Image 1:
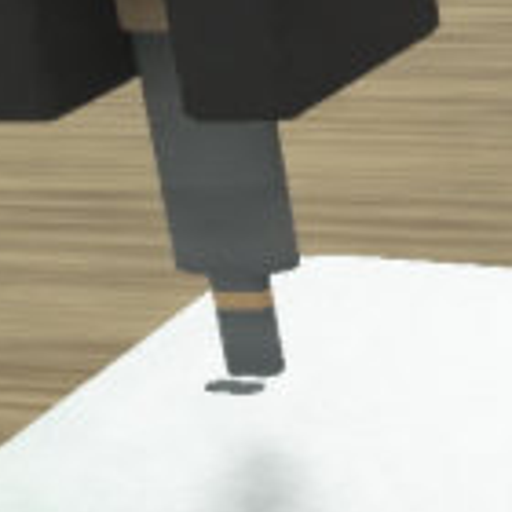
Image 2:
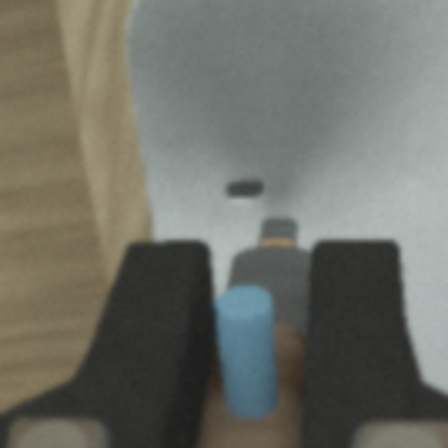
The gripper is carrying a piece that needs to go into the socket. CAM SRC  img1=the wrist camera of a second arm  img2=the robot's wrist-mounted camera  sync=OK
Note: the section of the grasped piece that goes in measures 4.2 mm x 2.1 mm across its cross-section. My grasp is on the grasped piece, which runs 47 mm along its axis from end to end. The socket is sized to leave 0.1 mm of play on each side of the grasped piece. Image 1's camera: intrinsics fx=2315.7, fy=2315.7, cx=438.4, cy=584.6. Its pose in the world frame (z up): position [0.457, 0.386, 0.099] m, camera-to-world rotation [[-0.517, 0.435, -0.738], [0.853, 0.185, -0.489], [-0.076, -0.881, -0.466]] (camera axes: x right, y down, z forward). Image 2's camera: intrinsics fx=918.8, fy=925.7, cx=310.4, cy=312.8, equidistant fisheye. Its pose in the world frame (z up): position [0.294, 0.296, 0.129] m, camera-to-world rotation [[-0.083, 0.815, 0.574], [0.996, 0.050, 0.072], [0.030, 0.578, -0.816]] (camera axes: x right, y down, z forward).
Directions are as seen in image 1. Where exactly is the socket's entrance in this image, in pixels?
(234, 386)

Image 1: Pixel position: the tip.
(256, 371)

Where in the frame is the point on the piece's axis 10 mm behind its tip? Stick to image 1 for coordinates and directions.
(230, 226)

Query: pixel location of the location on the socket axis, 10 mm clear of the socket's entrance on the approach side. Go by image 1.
(217, 247)

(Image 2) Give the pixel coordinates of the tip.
(279, 225)

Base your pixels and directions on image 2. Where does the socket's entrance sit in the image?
(244, 190)

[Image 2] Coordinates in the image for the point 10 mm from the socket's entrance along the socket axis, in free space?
(241, 236)

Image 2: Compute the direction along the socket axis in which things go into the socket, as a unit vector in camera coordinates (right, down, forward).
[-0.03, -0.58, 0.82]

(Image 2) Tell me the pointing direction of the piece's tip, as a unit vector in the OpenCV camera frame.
[0.03, -0.58, 0.82]

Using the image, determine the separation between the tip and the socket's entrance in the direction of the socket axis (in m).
0.0028

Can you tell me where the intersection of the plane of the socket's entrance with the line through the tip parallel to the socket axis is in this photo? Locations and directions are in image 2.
(279, 213)

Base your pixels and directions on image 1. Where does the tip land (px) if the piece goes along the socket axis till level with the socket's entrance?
(261, 410)

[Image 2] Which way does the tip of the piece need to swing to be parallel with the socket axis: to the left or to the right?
Left

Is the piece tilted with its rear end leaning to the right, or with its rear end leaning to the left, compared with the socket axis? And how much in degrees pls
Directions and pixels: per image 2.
4 degrees left

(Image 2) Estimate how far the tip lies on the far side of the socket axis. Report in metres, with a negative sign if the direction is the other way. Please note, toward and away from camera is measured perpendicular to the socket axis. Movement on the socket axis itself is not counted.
0.0028

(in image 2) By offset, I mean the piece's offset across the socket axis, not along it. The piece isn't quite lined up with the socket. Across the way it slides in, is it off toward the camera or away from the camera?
away

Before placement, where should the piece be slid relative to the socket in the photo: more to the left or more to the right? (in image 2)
It should be slid more to the left.

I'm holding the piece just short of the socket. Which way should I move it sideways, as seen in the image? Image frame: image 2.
Left.

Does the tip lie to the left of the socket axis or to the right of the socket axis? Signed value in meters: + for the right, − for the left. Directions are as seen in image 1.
0.0016
